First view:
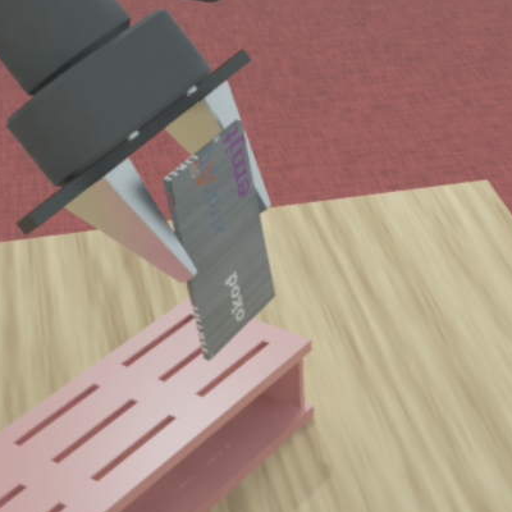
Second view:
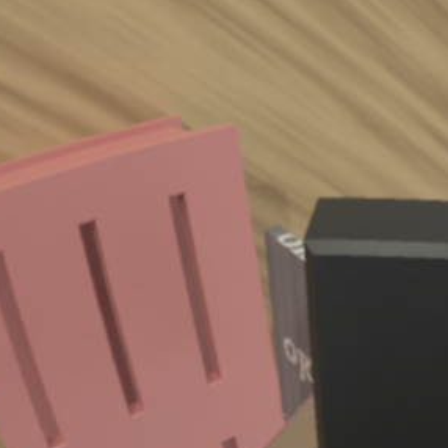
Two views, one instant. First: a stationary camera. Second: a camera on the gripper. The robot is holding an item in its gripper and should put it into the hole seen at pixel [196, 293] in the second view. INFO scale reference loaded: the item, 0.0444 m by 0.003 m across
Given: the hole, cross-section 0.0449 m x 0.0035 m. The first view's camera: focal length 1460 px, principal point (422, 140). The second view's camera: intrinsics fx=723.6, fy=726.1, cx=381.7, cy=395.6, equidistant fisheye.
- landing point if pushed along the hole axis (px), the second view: (229, 295)
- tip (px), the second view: (279, 328)
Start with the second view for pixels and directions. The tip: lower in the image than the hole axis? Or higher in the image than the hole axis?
lower
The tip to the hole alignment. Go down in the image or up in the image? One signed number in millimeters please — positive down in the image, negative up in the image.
-2.1
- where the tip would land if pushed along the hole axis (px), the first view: (243, 376)
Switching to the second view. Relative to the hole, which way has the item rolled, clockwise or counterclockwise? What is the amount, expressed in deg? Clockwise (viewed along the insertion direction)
0.0°
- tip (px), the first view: (240, 327)
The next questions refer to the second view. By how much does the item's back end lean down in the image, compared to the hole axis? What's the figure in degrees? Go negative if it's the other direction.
8.6
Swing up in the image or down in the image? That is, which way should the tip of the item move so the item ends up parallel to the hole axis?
down
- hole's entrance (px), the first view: (233, 367)
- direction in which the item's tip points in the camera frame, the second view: [-0.56, -0.52, 0.65]
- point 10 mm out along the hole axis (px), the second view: (214, 306)
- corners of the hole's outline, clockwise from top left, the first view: (195, 393), (262, 340), (269, 343), (202, 396)
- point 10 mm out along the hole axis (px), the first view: (232, 347)
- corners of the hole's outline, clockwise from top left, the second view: (169, 197), (185, 193), (222, 379), (209, 385)
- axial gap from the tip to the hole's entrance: 24.3 mm
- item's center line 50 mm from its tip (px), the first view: (219, 227)
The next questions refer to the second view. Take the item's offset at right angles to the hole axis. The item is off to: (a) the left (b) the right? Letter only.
b
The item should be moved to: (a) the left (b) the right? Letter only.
a
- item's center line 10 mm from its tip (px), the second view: (304, 353)
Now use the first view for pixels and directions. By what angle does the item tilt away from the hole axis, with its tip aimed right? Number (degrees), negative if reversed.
6.8
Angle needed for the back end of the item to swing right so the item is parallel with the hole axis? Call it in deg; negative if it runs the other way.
6.8
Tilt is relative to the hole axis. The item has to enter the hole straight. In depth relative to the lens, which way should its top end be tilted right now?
Away from the lens
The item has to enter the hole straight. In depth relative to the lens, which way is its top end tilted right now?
Toward the lens
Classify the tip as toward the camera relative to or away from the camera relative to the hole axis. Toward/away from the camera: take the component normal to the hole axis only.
toward
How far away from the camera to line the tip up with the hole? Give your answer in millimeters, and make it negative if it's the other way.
7.0
